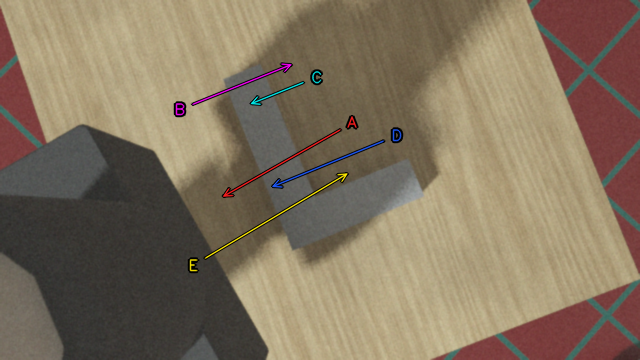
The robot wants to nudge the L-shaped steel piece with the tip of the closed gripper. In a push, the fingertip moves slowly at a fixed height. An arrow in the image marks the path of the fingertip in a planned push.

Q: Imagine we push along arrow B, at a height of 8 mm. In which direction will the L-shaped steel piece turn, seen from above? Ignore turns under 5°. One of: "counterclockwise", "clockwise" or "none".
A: clockwise

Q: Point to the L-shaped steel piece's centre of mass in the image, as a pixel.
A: [309, 171]
